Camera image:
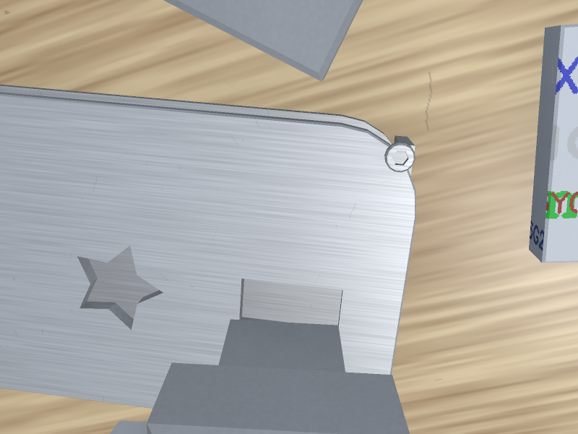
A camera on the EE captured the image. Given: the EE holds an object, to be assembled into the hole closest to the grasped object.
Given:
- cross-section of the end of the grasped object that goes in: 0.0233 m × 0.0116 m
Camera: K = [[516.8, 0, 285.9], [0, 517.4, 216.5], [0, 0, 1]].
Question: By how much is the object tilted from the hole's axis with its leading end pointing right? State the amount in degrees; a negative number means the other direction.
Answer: -5

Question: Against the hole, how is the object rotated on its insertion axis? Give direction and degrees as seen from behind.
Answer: Anticlockwise 2°

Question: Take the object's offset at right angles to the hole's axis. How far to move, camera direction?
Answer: 3.9 mm toward the camera.

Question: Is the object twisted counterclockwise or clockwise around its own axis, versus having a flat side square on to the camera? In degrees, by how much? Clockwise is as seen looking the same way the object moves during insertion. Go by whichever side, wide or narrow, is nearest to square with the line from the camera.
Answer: 0°
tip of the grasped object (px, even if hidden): [283, 343]
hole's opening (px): [289, 307]
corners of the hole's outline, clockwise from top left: [241, 278], [343, 290], [337, 336], [239, 324]
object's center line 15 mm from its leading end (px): [281, 384]
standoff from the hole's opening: 9.8 mm
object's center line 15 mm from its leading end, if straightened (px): [274, 384]
